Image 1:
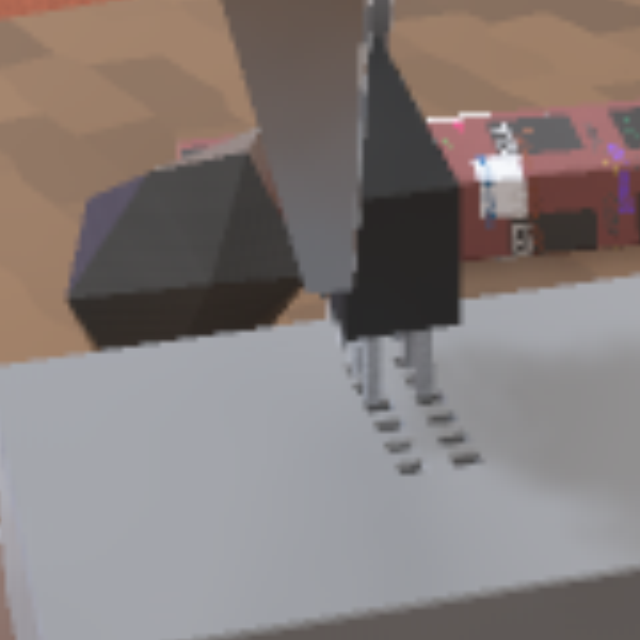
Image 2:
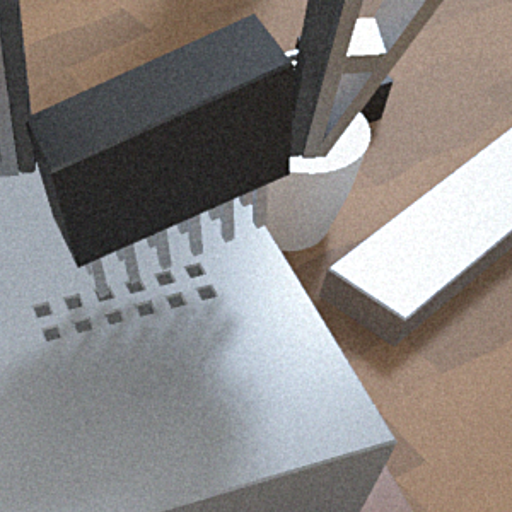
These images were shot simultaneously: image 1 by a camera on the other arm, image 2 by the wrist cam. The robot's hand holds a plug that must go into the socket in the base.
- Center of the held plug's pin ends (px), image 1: (367, 328)
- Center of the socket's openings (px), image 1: (410, 411)
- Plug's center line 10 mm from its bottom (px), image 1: (365, 240)
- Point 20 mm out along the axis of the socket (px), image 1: (397, 217)
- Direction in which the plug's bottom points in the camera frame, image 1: [-0.01, 0.91, 0.42]
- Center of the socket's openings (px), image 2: (124, 300)
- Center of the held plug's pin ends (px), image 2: (174, 247)
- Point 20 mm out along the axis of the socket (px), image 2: (125, 180)
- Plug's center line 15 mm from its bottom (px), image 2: (162, 157)
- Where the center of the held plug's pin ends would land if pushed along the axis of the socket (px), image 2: (172, 278)
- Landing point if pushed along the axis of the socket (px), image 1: (371, 381)
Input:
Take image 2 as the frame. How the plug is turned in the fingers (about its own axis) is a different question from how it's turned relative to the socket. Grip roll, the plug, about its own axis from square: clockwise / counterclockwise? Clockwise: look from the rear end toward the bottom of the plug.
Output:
Counterclockwise
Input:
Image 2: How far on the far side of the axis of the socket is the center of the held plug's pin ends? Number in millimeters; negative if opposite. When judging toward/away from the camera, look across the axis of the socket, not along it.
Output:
+5
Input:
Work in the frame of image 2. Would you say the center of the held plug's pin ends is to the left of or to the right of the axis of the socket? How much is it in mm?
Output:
7 mm right
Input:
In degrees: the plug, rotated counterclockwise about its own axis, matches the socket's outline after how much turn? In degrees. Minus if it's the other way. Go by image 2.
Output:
-1.4
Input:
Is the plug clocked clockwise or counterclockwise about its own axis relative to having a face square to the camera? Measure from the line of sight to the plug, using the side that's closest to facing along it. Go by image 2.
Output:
Counterclockwise
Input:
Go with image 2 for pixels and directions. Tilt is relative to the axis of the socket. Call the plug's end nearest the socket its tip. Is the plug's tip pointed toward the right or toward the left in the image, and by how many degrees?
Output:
Toward the right, 9.7°
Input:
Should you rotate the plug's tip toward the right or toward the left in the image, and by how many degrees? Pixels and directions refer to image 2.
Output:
Toward the left, 9.7°
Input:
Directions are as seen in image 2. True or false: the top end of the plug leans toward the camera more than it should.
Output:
True
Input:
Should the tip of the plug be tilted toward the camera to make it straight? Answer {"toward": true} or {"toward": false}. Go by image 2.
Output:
{"toward": true}
